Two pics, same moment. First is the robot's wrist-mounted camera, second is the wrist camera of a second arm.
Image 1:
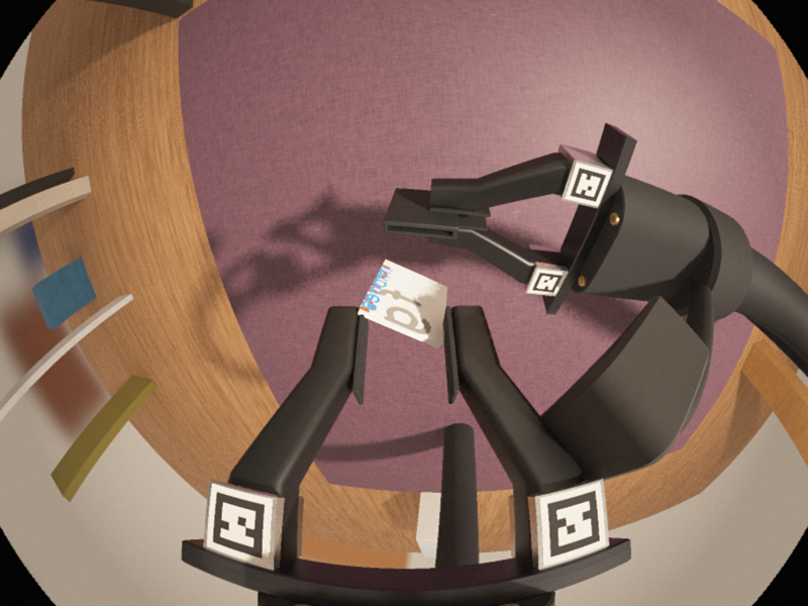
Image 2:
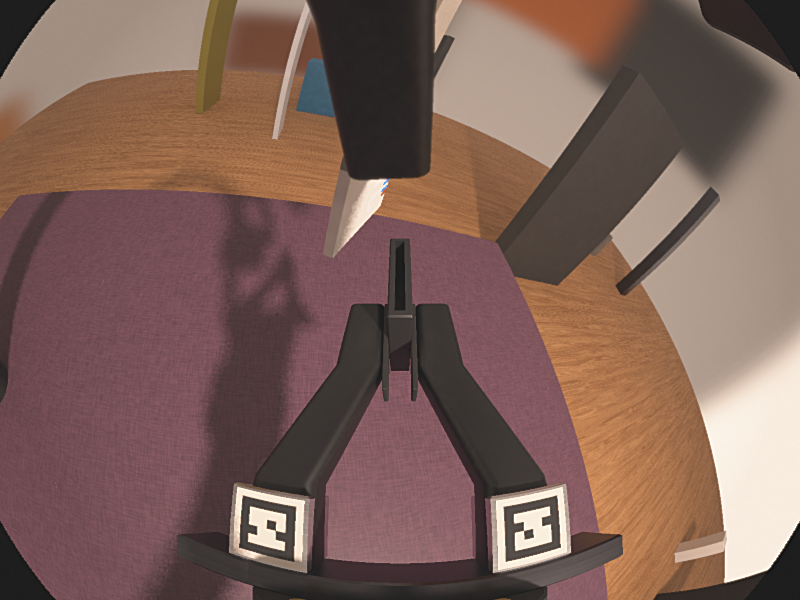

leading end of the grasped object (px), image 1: [415, 275]
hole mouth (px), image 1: [420, 230]
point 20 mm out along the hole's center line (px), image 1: [413, 266]
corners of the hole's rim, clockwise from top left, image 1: [387, 225], [453, 231], [452, 236], [387, 230]
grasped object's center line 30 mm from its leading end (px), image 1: [401, 325]
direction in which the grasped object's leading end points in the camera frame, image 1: [0.16, -0.52, 0.84]
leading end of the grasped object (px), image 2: [355, 226]
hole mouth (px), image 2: [400, 271]
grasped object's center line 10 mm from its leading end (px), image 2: [366, 187]
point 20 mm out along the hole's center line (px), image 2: [400, 201]
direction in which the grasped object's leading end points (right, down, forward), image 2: [-0.31, 0.62, 0.72]
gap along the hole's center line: 14 mm
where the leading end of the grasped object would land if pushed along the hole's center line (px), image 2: [361, 272]
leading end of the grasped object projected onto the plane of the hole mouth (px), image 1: [420, 250]

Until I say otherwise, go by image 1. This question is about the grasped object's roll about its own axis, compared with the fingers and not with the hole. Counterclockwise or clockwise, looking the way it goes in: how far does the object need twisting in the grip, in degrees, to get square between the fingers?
counterclockwise, 22 degrees

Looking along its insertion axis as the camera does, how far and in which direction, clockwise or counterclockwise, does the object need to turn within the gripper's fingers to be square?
It needs to turn 22° counterclockwise in the fingers.

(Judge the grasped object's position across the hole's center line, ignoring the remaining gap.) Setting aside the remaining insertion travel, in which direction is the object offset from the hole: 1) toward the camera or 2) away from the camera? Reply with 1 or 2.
2

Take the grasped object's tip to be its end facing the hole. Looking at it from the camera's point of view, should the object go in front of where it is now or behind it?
front

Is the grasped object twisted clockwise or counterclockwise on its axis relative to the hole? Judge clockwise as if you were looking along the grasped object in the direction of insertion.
clockwise

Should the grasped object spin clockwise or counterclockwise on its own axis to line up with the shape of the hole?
counterclockwise

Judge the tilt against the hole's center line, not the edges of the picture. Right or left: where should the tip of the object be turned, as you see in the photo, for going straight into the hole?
left

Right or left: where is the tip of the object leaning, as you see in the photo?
right

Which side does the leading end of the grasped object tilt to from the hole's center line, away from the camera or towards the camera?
away

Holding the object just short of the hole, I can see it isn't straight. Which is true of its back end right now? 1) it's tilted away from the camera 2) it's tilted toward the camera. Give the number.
2
